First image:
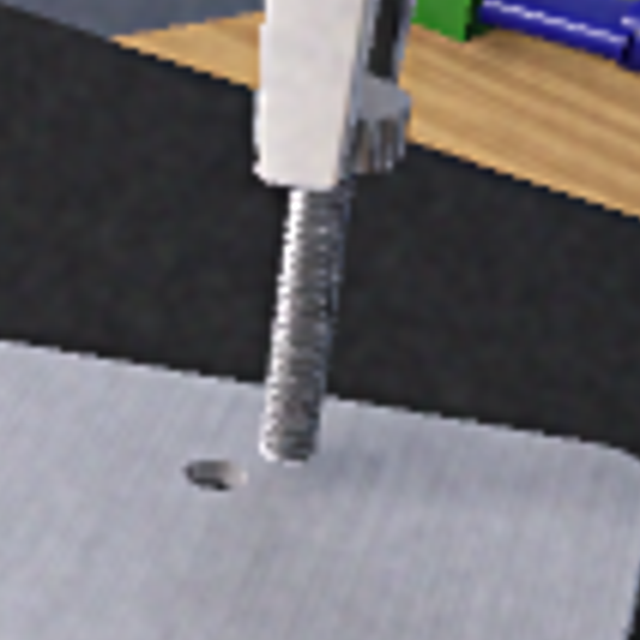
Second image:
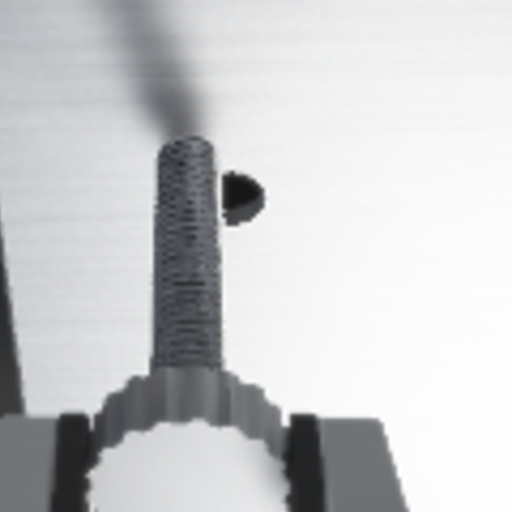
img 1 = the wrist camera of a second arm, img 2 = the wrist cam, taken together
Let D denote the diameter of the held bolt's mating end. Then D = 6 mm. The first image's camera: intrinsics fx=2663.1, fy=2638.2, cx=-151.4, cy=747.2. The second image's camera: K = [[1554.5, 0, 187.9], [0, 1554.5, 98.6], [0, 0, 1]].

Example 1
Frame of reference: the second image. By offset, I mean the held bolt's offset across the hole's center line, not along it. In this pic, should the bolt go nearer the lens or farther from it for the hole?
Farther
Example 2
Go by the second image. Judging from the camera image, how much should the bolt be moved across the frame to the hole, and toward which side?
3.8 mm toward the right
